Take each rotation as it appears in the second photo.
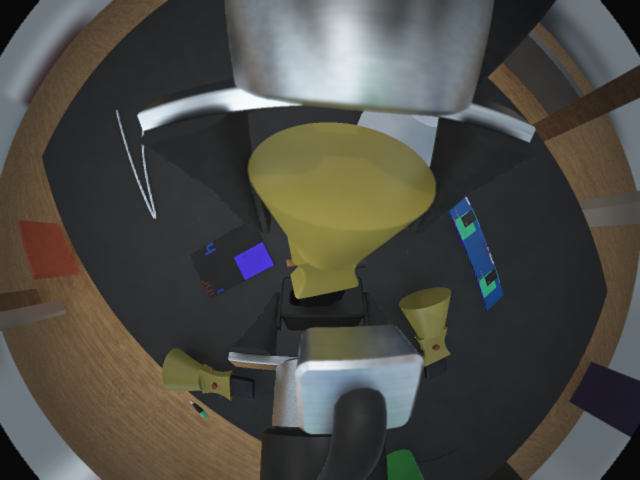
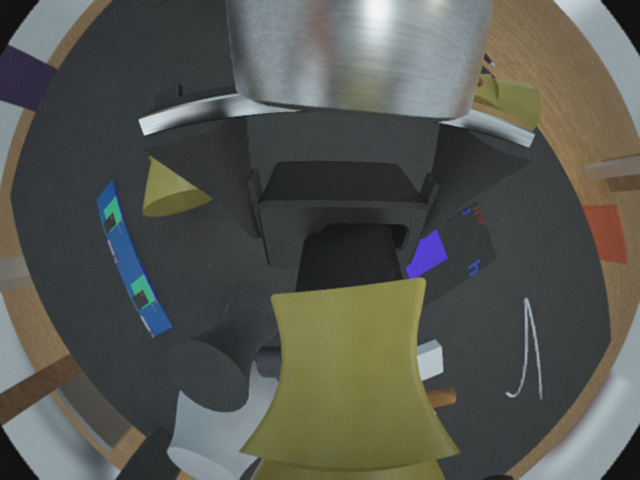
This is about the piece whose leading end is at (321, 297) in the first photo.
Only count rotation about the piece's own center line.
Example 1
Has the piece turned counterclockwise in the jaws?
yes

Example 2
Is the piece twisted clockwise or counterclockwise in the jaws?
counterclockwise
